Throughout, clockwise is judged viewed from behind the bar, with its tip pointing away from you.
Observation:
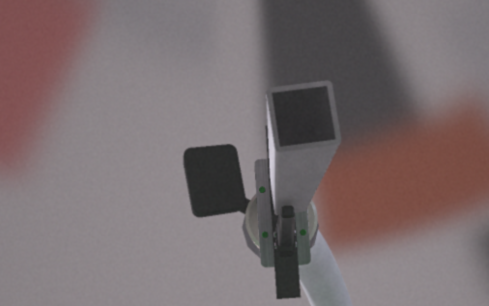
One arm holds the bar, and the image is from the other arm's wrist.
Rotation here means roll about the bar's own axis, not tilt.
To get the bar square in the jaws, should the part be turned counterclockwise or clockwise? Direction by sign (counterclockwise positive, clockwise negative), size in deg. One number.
+5
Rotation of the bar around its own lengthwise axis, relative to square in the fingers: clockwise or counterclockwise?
clockwise
